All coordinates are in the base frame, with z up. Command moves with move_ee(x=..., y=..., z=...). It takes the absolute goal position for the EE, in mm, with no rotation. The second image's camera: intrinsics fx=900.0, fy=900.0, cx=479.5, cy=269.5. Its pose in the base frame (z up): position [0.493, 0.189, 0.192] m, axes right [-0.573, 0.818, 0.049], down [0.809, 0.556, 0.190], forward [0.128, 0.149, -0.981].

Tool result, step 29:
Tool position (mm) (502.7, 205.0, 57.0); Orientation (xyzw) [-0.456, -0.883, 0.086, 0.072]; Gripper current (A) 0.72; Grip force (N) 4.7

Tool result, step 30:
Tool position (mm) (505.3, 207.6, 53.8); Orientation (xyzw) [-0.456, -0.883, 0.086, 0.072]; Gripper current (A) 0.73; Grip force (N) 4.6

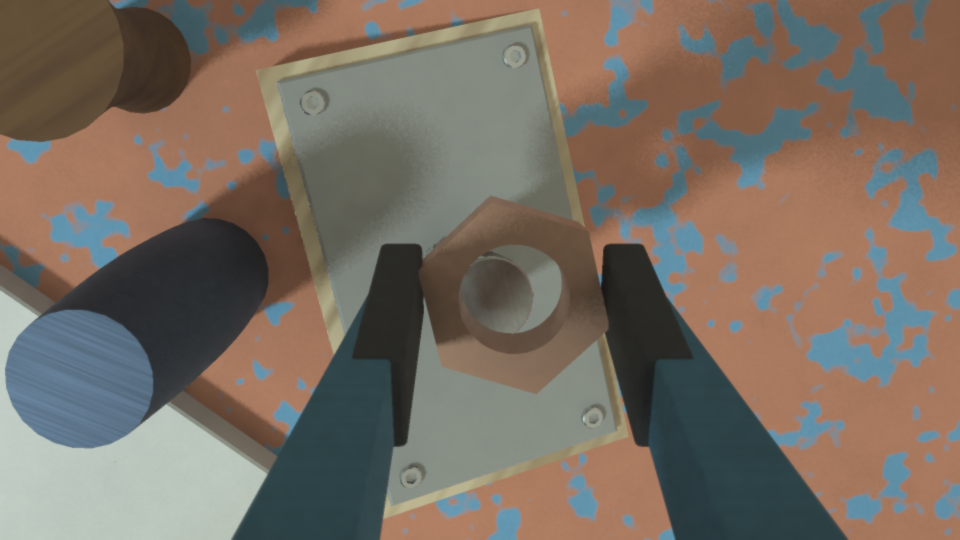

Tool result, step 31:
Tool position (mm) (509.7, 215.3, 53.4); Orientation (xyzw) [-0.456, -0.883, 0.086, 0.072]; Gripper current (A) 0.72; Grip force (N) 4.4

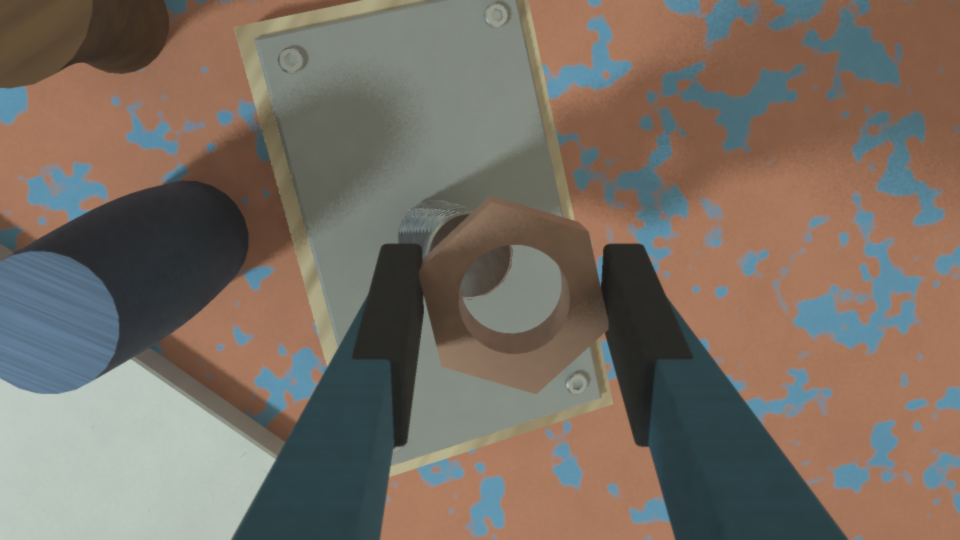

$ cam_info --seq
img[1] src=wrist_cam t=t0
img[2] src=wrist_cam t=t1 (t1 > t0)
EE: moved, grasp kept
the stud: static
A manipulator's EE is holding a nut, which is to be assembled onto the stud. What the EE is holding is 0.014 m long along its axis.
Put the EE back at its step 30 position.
move_ee(x=505.3, y=207.6, z=53.8)
